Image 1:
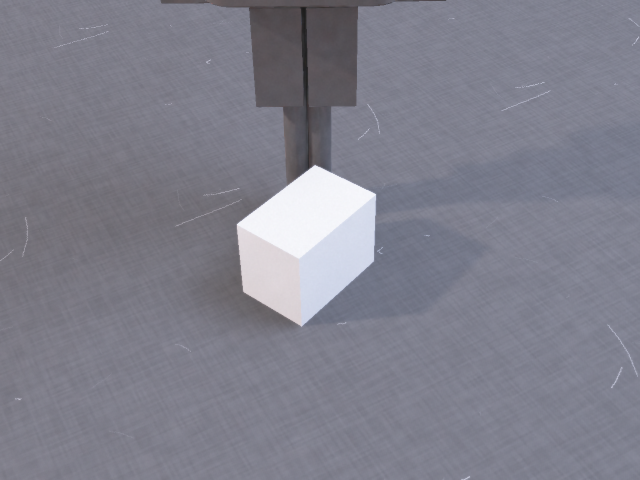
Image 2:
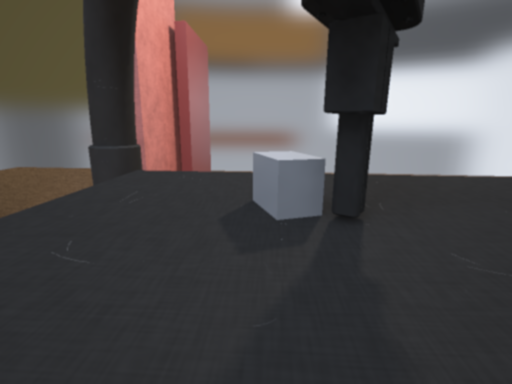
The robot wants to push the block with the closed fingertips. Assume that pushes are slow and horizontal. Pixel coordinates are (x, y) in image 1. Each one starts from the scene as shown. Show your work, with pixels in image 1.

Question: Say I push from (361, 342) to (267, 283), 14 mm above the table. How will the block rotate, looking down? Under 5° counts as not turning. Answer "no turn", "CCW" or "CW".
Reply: Center of mass: (308, 243)
Looking along the push, its line passes 26 mm left of the center of mass.
Pushing on the left turns it clockwise.
Answer: CW

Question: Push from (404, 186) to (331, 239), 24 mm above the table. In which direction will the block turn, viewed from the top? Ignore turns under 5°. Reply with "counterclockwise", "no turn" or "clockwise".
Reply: Center of mass: (308, 243)
Looking along the push, its line passes 8 mm left of the center of mass.
Pushing on the left turns it clockwise.
Answer: clockwise

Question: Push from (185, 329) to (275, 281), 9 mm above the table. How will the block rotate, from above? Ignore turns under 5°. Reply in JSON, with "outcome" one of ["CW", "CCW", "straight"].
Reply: Center of mass: (308, 243)
Looking along the push, its line passes 1 mm right of the center of mass.
That leaves almost no lever to turn it.
Answer: {"outcome": "straight"}

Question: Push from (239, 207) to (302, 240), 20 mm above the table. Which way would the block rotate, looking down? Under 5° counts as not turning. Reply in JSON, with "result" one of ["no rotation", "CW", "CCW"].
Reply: Center of mass: (308, 243)
The line of the push goes through the center of mass.
That leaves almost no lever to turn it.
Answer: {"result": "no rotation"}

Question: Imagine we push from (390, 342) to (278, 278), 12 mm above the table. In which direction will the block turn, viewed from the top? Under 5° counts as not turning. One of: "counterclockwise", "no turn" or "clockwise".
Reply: Center of mass: (308, 243)
Looking along the push, its line passes 19 mm left of the center of mass.
Pushing on the left turns it clockwise.
Answer: clockwise

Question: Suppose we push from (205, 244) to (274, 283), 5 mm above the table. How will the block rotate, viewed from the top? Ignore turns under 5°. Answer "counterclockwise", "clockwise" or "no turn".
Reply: Center of mass: (308, 243)
Looking along the push, its line passes 17 mm right of the center of mass.
Pushing on the right turns it counterclockwise.
Answer: counterclockwise

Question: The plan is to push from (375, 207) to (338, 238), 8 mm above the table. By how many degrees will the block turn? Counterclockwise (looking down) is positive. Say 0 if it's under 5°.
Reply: Center of mass: (308, 243)
The line of the push goes through the center of mass.
That leaves almost no lever to turn it.
Answer: 0

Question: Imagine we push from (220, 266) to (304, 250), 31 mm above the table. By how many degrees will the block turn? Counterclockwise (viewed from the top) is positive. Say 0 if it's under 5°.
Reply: Center of mass: (308, 243)
Looking along the push, its line passes 16 mm right of the center of mass.
Pushing on the right turns it counterclockwise.
Answer: 24
